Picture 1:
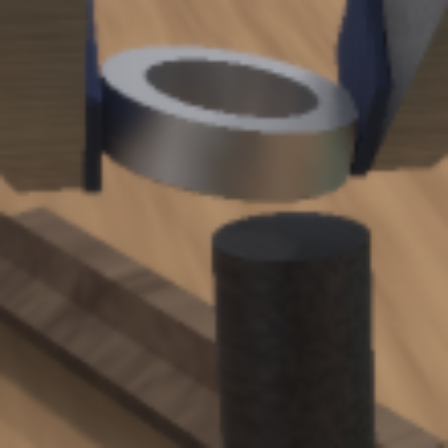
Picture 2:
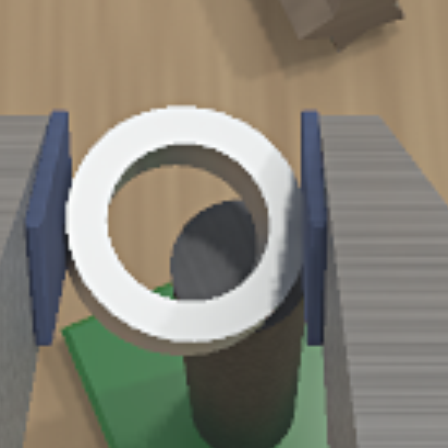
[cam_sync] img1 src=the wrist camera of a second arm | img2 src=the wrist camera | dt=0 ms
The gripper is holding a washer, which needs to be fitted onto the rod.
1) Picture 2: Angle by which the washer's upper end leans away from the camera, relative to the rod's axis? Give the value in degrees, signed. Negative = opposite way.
-4
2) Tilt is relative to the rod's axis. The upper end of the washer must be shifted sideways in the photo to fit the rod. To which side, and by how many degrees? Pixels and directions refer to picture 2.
Left, 10°
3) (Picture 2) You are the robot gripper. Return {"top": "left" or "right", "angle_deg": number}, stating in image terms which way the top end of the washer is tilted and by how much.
{"top": "right", "angle_deg": 10}
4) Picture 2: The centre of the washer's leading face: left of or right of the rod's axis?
left
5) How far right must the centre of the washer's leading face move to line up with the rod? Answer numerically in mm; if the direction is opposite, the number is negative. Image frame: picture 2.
5.0
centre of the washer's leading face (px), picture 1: (222, 156)
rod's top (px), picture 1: (291, 235)
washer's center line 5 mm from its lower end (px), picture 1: (231, 93)
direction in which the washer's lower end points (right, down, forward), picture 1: [-0.19, 0.90, 0.39]
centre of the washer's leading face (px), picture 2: (179, 240)
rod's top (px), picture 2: (240, 265)
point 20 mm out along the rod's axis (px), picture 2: (238, 176)
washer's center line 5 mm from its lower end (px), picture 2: (188, 222)
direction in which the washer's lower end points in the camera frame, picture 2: [-0.18, 0.33, 0.93]
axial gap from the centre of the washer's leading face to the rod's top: 6.7 mm
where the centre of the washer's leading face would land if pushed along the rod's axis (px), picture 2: (182, 267)
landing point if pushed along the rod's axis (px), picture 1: (226, 240)
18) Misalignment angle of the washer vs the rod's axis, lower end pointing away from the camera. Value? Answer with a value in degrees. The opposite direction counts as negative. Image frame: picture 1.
2
